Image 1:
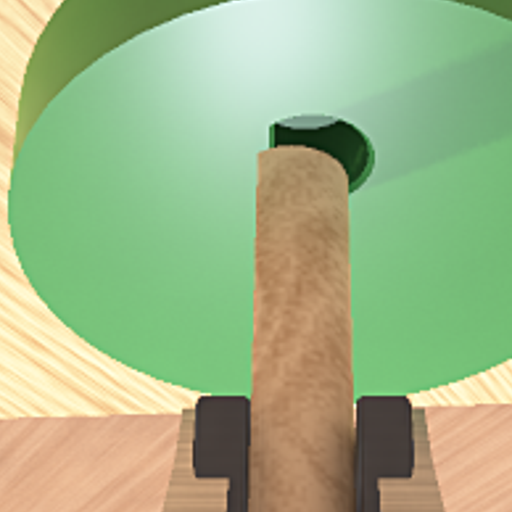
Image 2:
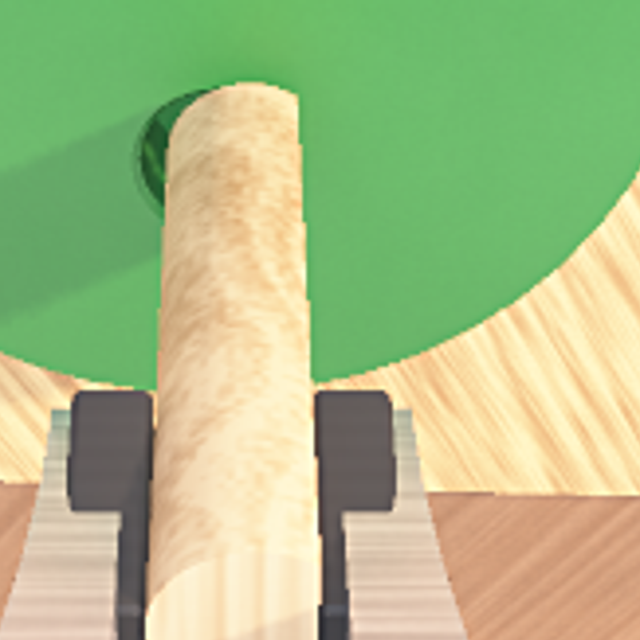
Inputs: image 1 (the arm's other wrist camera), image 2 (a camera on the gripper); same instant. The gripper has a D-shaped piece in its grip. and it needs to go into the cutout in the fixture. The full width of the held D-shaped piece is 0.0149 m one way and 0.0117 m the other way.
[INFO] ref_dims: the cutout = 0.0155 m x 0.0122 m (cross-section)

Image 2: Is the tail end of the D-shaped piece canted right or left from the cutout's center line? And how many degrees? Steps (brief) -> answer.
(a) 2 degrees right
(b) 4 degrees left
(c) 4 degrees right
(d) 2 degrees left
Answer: Tip at [249, 154]
50 mm back along its center line: [253, 531]
If it were straight, that would be at [229, 535]
The difference has a component of 23.8 px right
At about 13.95 px/mm, that's 23.8 / 13.95 = 1.7 mm
Its tail end leans asin(1.7 / 50) = 2° that way, so its tip points left
Final answer: a
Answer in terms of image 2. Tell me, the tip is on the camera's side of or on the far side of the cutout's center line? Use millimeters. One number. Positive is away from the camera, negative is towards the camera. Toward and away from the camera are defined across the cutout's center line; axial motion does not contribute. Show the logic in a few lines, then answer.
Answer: Image 2: tip at [249, 154], cutout at [222, 166]
Image 1: tip at [291, 185], cutout at [310, 161]
Let g be the gap along the axis, d the offset away from image 2's camera, and s the offset to the right in image 2
s ≈ 2.4 mm
In image 2 it looks -1.3 mm out along the axis: 0.55 g + 0.83 d - 0.01 s = -1.3
In image 1 it looks 3.0 mm out along the axis: 0.73 g - 0.68 d - 0.06 s = 3.0
Solving: g = 1.8 mm, d = -2.7 mm
Final answer: -2.7
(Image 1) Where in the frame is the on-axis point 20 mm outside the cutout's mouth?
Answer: [316, 283]
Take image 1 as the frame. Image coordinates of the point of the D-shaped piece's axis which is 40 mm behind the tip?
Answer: [289, 450]
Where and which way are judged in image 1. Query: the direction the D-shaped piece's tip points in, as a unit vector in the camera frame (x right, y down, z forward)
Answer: [0.00, -0.84, 0.54]
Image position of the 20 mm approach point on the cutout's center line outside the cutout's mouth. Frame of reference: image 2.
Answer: [213, 296]
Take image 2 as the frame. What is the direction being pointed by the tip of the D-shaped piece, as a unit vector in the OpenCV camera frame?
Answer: [0.00, -0.64, 0.77]
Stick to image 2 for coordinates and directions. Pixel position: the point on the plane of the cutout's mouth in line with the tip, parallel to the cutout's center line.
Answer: [249, 144]
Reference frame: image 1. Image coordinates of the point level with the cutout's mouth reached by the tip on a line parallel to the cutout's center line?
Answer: [290, 175]
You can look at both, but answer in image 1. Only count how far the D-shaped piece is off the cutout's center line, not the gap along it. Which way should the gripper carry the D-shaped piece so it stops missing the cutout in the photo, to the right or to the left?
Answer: It should carry it to the right.
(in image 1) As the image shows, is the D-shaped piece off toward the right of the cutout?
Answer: No
